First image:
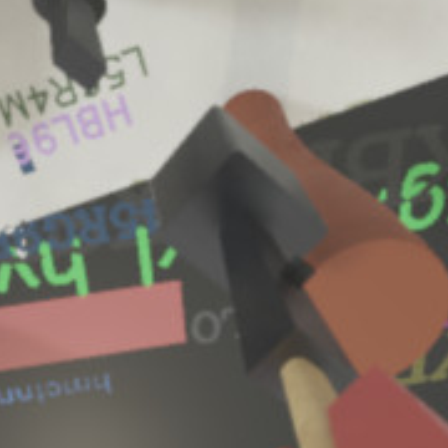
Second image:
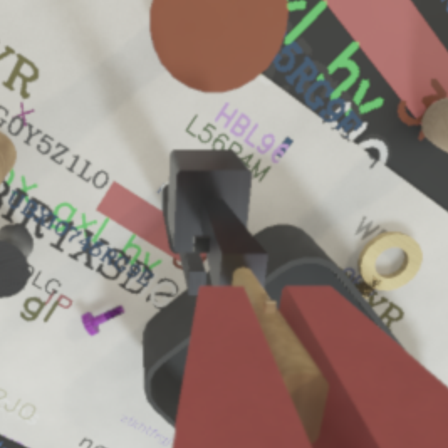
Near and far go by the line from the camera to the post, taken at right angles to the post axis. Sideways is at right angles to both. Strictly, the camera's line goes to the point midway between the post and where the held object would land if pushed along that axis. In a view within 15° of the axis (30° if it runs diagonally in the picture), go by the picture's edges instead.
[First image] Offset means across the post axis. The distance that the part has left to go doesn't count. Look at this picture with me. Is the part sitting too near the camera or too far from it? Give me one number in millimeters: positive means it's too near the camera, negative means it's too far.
-24.6 mm
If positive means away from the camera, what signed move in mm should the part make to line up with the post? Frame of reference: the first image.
-24.6 mm
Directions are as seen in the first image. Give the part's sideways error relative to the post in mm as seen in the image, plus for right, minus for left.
+15.3 mm
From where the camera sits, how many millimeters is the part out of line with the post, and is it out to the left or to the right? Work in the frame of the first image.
15.3 mm, to the right
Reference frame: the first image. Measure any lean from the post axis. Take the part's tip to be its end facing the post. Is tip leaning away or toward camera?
away
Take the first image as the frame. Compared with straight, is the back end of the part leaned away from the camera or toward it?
Toward the camera
